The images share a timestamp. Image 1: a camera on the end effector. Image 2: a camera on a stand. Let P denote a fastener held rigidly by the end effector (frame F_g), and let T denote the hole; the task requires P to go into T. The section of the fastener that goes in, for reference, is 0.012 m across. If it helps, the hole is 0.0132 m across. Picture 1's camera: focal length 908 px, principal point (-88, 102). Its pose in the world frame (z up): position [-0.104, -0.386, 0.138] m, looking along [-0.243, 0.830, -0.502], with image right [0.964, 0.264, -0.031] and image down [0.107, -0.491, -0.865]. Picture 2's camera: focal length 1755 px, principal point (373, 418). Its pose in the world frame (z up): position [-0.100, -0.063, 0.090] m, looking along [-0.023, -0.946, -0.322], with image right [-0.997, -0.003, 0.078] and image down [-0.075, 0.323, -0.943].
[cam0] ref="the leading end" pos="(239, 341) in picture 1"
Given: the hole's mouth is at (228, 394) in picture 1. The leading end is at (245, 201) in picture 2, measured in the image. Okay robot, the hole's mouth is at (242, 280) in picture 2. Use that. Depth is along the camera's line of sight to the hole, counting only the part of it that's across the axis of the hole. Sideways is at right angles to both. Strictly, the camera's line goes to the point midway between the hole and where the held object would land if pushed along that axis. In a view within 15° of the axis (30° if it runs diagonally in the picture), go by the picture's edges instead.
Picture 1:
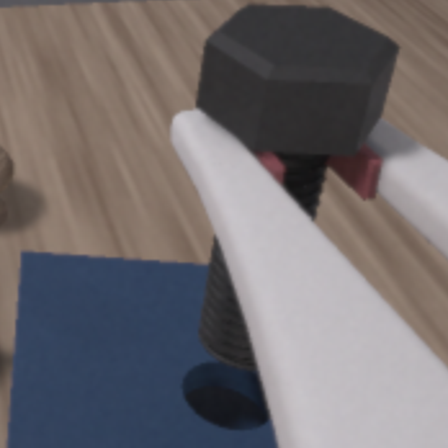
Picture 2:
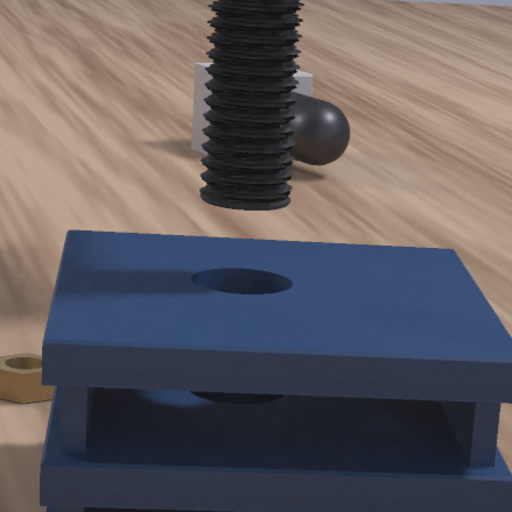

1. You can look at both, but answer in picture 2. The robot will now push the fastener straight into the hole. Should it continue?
Yes. It's lined up and straight, so push it straight in.
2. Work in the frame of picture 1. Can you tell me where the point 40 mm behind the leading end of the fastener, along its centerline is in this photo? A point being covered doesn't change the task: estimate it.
(289, 97)
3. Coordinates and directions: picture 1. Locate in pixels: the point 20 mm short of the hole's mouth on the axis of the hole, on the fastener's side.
(249, 291)
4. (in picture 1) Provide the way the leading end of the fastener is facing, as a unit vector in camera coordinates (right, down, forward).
[0.03, 0.86, 0.50]
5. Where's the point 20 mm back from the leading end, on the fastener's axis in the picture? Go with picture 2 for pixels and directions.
(254, 42)
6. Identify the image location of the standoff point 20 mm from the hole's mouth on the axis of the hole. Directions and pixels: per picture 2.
(250, 127)
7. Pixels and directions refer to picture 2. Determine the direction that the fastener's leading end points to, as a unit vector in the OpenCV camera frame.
[-0.08, 0.94, 0.32]
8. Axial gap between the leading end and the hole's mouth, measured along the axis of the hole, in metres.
0.011 m
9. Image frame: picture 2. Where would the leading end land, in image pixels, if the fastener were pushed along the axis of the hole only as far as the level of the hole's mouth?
(240, 281)
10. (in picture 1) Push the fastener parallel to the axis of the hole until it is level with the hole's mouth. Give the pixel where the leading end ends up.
(229, 393)
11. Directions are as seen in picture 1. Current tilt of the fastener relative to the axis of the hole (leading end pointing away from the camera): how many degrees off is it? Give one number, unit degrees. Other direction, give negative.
0
